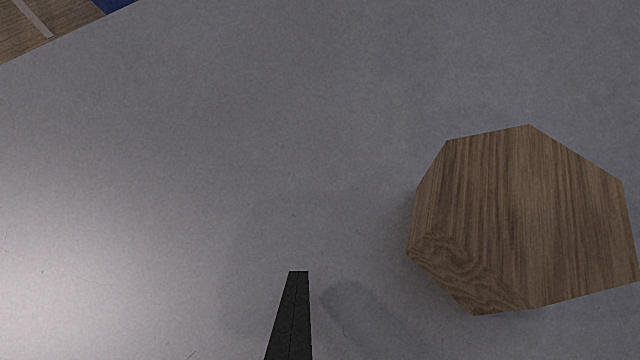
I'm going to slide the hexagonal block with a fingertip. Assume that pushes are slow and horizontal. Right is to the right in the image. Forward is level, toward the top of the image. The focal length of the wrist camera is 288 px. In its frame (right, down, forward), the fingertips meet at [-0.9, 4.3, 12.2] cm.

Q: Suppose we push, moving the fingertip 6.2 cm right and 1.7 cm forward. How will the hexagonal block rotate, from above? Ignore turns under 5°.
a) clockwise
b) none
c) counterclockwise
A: b

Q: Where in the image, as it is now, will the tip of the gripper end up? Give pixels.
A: [437, 241]

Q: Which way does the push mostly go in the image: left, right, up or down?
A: right

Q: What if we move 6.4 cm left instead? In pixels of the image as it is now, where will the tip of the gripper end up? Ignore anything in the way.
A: [150, 281]
